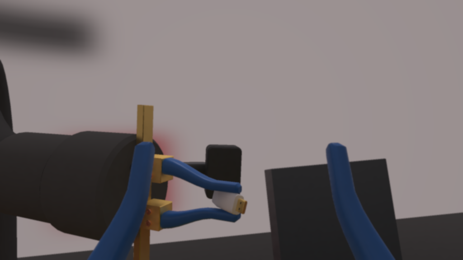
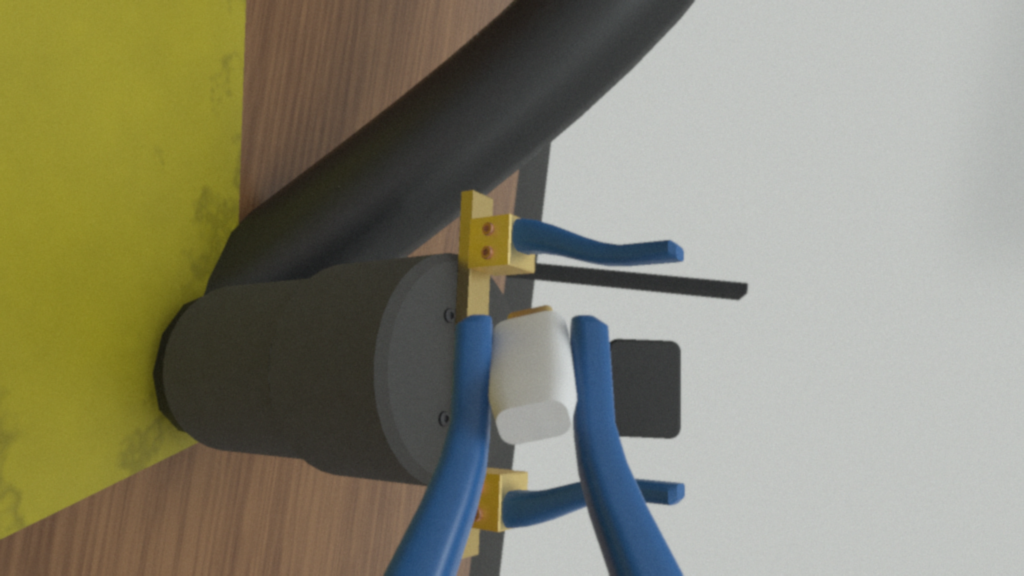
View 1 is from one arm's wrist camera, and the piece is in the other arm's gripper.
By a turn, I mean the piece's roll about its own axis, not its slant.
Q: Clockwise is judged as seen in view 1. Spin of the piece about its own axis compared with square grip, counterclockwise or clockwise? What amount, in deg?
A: clockwise, 15 degrees
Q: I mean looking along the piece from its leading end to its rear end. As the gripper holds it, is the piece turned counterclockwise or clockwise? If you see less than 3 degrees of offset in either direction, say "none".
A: clockwise
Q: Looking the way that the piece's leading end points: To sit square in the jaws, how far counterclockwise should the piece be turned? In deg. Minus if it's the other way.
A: -15
